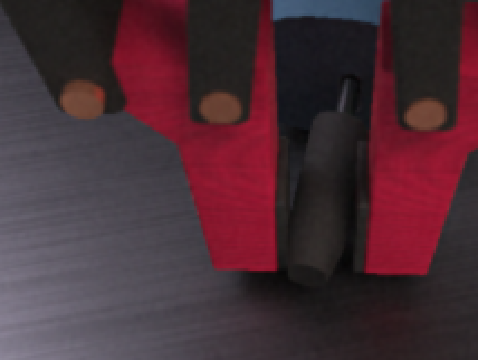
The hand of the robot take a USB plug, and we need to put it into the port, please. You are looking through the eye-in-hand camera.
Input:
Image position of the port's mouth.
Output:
(349, 93)

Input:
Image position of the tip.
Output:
(349, 93)

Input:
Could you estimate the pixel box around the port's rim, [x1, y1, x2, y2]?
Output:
[340, 75, 359, 111]

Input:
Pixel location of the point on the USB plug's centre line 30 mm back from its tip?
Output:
(308, 269)

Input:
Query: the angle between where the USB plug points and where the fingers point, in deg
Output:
99°

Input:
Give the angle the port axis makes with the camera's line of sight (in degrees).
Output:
52°

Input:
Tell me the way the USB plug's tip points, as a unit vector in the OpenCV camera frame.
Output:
[0.19, -0.91, 0.37]

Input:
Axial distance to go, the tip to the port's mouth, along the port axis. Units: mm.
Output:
0.6 mm

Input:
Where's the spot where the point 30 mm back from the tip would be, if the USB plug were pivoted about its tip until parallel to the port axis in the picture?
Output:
(333, 263)

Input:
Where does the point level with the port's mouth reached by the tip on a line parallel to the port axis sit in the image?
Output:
(350, 90)

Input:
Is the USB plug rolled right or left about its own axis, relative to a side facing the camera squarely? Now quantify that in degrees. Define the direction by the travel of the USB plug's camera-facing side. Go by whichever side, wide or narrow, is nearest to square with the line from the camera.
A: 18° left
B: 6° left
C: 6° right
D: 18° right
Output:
B

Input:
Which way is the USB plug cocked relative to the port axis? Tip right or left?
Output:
Right

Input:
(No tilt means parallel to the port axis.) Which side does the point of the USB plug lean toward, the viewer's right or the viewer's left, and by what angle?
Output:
The viewer's right, 7°

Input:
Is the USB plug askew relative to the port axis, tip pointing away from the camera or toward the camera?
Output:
Toward

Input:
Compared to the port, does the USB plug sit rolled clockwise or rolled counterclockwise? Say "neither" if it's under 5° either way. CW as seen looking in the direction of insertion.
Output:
neither

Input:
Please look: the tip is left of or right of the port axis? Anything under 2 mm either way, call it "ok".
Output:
ok

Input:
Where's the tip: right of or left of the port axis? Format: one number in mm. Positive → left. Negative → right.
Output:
0.0

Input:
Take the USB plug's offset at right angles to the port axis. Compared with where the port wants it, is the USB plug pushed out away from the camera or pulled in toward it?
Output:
Pulled in
